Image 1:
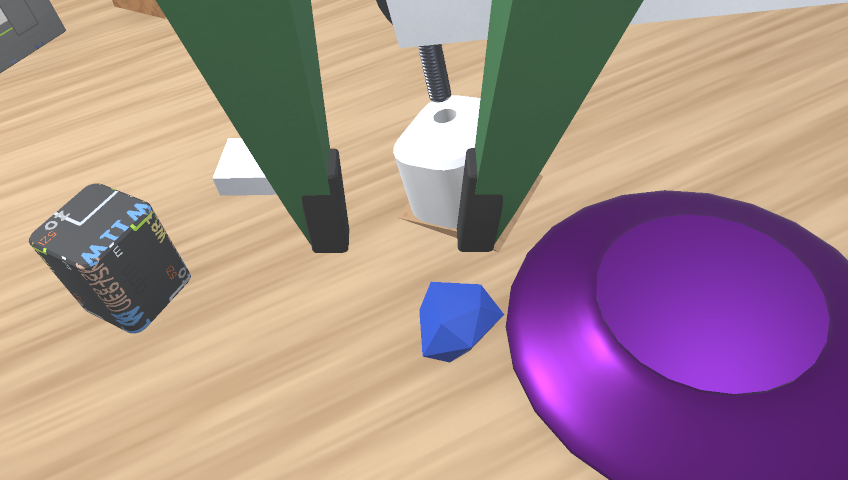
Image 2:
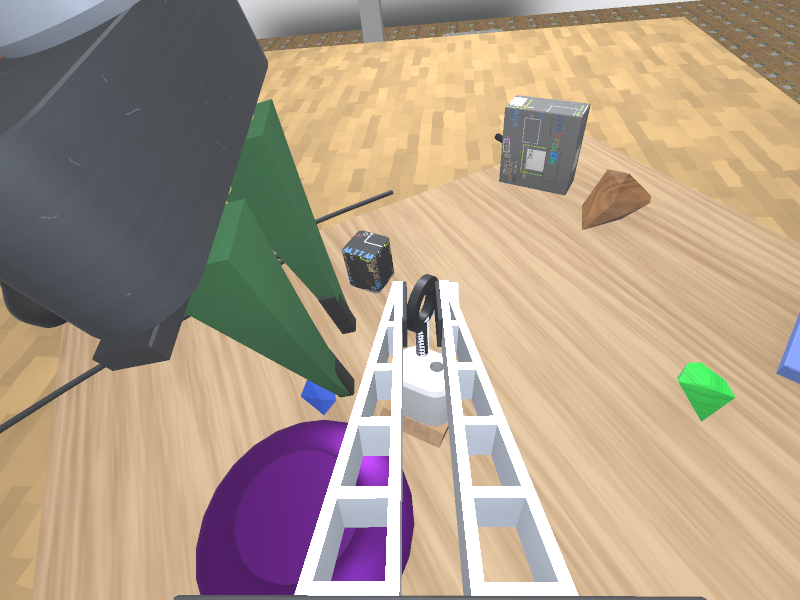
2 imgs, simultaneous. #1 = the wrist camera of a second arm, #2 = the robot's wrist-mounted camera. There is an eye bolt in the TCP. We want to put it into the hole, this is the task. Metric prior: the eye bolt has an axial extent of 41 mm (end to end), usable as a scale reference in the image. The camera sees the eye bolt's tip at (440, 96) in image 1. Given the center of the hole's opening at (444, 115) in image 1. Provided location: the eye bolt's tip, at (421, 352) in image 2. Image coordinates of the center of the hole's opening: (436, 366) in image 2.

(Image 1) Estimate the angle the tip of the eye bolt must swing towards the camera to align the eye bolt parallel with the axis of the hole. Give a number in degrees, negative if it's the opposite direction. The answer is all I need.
0.0

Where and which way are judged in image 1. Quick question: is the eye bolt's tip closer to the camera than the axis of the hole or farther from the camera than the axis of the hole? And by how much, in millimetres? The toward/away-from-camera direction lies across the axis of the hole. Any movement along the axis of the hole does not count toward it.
closer, 7 mm

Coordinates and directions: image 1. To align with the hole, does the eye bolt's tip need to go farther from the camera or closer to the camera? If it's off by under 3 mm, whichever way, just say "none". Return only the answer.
farther

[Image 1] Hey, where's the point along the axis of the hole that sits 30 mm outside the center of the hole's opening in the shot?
(421, 17)

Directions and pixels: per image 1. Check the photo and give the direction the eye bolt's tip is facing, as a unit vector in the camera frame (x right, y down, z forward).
[0.20, 0.70, 0.69]

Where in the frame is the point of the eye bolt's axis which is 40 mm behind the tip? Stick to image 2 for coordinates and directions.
(422, 281)

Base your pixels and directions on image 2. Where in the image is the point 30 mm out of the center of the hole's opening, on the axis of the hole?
(438, 318)

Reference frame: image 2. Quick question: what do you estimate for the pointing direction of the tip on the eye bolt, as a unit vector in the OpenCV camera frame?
[0.03, 0.76, 0.65]

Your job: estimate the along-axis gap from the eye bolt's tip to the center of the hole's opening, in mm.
11 mm

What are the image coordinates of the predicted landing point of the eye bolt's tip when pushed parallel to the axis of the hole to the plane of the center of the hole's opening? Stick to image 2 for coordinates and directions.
(421, 368)

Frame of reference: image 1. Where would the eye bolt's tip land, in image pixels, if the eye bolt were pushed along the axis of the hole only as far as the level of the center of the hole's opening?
(448, 130)
